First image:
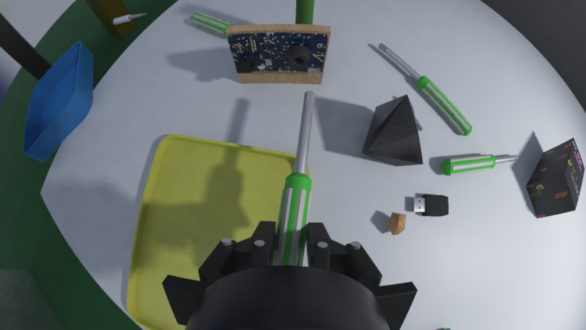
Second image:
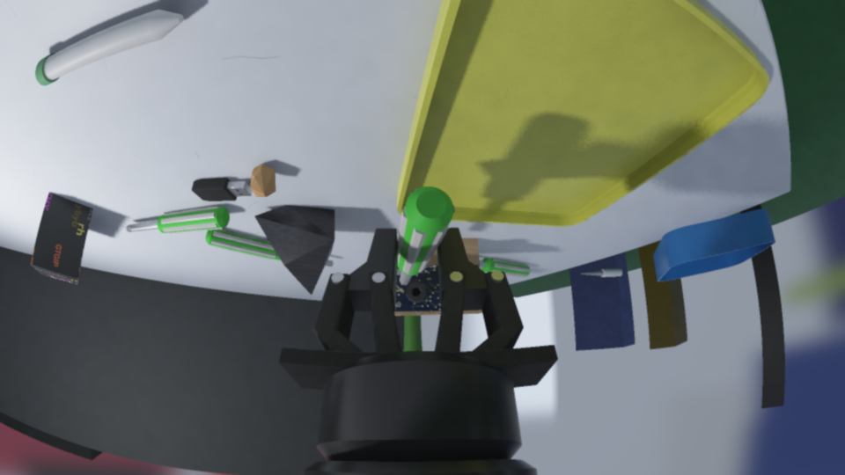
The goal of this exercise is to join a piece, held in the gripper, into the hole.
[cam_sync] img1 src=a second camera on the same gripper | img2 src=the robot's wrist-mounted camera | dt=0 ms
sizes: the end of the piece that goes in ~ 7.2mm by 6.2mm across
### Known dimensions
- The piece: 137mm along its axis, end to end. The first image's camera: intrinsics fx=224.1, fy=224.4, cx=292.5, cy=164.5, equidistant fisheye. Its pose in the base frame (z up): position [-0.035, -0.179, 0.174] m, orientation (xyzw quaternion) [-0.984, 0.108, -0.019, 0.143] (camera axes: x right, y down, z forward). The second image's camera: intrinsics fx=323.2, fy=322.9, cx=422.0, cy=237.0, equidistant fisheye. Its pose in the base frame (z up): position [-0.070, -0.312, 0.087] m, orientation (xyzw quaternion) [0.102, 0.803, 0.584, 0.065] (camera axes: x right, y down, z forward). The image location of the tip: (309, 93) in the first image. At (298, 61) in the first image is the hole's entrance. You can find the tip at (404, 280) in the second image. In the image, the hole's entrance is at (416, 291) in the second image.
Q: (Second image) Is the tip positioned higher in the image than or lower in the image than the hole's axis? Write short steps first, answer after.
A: Tip at (404, 280), hole at (416, 291)
Gap along the axis ≈ 26.0 mm
Pushed straight in, it lands at (405, 286)
Its miss has a component of 4.9 px up in the image
Scale that way ≈ 1.25 px/mm
Offset = 4.9 / 1.25 = 3.9 mm
Answer: Higher
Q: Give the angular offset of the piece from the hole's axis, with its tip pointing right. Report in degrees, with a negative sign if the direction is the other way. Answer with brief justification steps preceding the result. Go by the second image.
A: Tip at (404, 280)
50 mm back along its center line: (409, 265)
If it were straight, that would be at (400, 264)
The difference has a component of 9.6 px right
At about 1.78 px/mm, that's 9.6 / 1.78 = 5.4 mm
Its back end leans asin(5.4 / 50) = 6° that way, so its tip points left
Answer: -6
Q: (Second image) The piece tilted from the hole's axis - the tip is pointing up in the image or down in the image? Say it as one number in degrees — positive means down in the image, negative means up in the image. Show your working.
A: Tip at (404, 280)
50 mm back along its center line: (409, 265)
If it were straight, that would be at (400, 264)
The difference has a component of 0.7 px down in the image
At about 1.73 px/mm, that's 0.7 / 1.73 = 0.4 mm
Its back end leans asin(0.4 / 50) = 0° that way
Answer: 0
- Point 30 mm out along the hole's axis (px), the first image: (298, 94)
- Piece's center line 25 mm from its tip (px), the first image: (306, 124)
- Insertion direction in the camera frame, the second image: [-0.01, 0.31, 0.95]
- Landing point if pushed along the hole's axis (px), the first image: (309, 65)
